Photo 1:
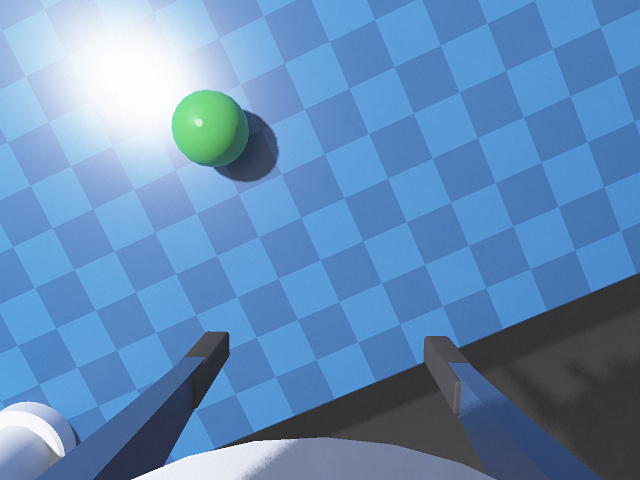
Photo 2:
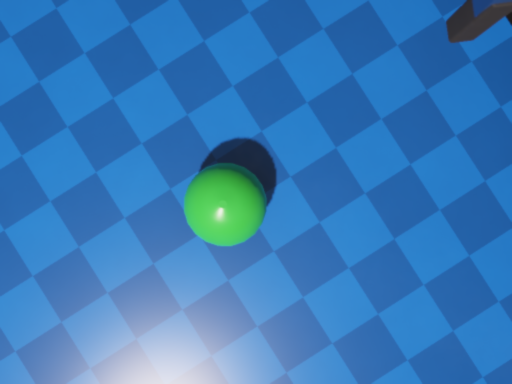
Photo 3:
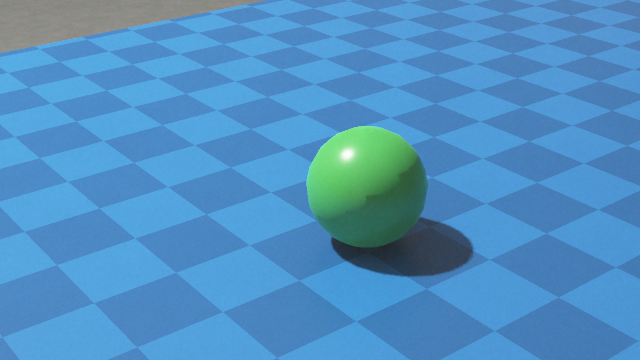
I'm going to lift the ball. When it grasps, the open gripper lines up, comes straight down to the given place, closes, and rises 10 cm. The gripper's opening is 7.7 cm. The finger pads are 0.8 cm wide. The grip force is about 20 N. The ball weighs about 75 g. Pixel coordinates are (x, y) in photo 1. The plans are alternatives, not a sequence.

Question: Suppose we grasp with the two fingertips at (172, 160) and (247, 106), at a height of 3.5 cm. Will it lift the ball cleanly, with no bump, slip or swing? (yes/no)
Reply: yes

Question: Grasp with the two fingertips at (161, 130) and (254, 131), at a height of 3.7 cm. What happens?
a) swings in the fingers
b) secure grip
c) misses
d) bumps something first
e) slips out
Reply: b

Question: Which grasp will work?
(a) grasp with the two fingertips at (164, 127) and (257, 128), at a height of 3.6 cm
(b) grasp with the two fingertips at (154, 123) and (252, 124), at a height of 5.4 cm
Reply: (a)

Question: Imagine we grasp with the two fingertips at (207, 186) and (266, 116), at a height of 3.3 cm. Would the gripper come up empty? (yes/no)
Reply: yes

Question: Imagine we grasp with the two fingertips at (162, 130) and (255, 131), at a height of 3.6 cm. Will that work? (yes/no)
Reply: yes
